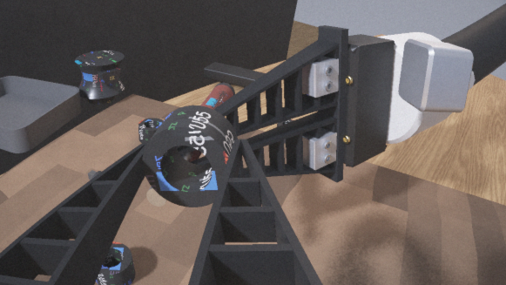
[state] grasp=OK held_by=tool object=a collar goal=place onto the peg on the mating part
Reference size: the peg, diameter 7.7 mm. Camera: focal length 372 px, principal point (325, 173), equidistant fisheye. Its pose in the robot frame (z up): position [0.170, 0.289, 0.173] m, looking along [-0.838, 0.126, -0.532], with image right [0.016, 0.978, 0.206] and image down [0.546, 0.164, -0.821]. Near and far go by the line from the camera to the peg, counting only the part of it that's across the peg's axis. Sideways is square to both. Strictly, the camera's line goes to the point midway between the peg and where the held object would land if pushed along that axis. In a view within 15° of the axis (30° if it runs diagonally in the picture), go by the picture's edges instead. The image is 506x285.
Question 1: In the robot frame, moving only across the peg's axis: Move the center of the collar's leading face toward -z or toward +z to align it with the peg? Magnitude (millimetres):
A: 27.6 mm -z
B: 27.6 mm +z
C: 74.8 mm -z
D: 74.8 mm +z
A
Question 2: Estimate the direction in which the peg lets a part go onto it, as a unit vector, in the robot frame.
[-1.00, 0.00, -0.05]
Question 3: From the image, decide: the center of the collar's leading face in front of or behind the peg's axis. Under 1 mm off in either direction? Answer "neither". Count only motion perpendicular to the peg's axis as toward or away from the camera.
in front
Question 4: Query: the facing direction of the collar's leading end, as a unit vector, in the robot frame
[-1.00, -0.05, -0.03]
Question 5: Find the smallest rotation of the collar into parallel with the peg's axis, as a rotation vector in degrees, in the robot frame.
[0, -1, -3]
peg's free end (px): (156, 197)
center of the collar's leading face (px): (198, 143)
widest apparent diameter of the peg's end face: 21 px
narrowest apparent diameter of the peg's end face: 16 px
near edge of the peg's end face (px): (160, 190)
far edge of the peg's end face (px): (152, 204)
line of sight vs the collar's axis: 31°
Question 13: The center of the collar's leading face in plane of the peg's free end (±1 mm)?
no
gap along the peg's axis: 6.3 mm
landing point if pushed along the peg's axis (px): (203, 134)
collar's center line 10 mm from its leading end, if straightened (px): (188, 159)
